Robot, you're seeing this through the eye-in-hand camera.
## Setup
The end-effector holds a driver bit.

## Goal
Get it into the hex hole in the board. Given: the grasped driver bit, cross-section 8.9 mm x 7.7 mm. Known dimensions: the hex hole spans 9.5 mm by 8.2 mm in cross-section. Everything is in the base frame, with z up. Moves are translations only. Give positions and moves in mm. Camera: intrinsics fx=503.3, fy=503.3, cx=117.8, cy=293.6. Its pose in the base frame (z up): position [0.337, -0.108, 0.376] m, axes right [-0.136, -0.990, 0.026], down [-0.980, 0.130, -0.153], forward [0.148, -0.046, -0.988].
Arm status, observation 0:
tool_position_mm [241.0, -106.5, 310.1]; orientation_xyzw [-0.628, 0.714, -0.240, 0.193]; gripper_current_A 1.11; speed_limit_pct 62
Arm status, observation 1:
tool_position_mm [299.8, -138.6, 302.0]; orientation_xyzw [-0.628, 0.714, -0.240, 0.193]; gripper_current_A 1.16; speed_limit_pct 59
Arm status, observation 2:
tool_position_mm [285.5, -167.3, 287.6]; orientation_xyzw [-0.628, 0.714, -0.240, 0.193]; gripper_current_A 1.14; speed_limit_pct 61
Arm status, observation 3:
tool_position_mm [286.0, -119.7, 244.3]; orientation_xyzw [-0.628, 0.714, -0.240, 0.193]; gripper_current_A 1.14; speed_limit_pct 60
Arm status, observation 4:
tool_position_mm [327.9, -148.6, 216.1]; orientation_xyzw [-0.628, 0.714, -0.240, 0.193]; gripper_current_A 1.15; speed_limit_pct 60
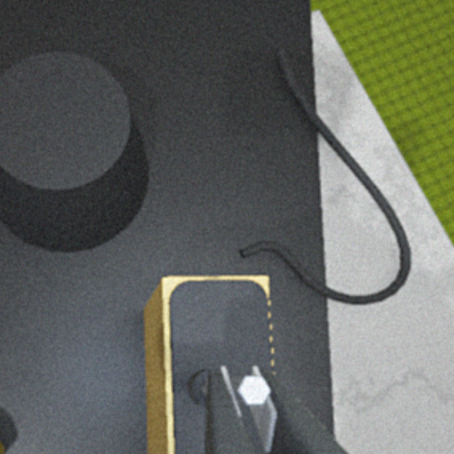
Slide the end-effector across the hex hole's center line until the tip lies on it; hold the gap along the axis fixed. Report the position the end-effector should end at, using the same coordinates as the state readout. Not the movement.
[327.7, -148.8, 216.1]
